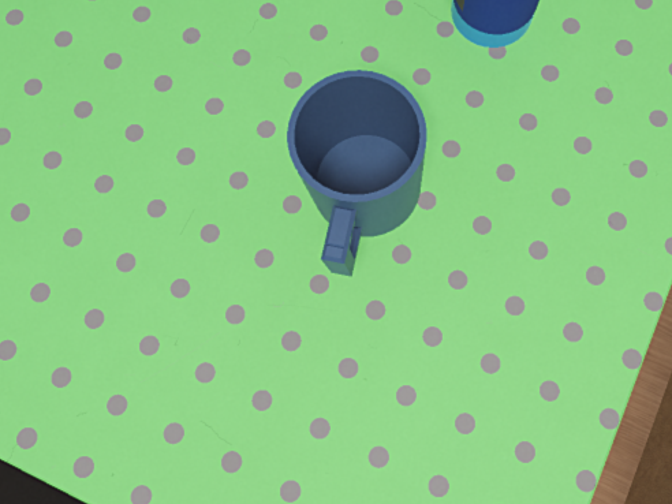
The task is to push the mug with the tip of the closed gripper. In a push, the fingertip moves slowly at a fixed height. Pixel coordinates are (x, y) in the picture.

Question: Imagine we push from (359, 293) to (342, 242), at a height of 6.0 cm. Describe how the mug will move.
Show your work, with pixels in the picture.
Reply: In the picture, it goes mostly up.
The center of mass is at (360, 175). Projected to the push's height, it's at (357, 159).
The push's line passes left of the center of mass.
Pushing up, left of the center of mass, turns it clockwise.
Answer: It slides, and turns clockwise by about 10° (seen from above).
